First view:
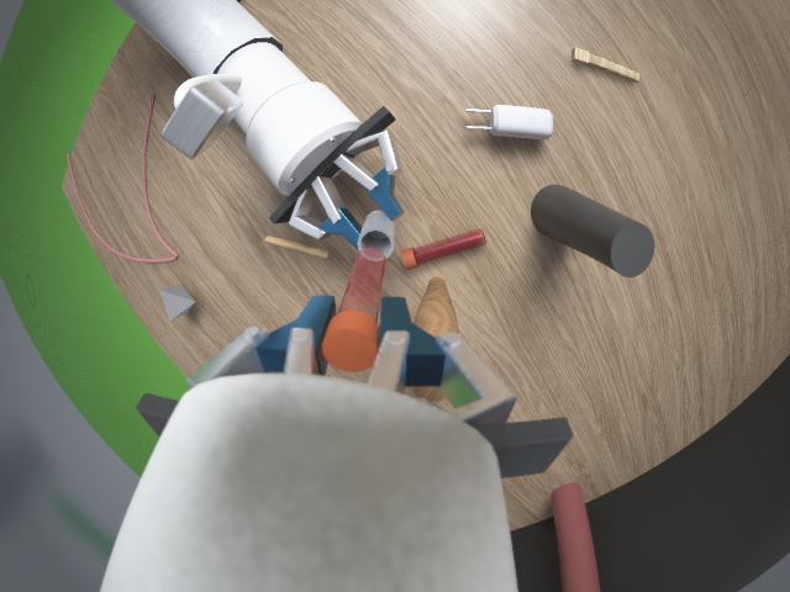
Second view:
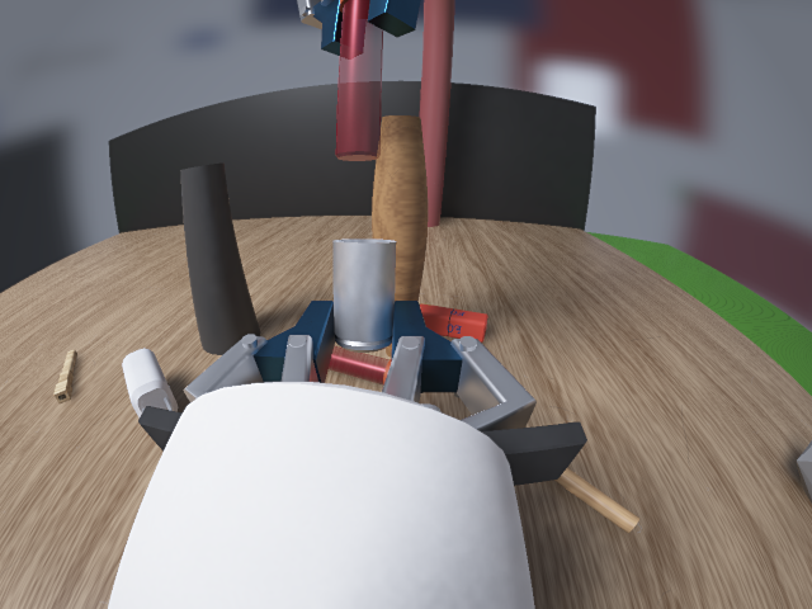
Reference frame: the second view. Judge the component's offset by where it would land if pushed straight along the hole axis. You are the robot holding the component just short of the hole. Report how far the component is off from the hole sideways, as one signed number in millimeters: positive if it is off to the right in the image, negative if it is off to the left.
-2.7 mm
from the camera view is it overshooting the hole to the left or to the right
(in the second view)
to the left
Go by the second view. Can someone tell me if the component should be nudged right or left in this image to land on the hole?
It should be nudged right.
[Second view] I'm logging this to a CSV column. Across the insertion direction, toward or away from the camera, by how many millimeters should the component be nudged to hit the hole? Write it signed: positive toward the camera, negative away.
-2.1
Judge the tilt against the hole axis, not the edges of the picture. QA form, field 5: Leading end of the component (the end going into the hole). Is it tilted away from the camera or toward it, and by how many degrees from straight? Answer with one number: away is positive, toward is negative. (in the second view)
2°
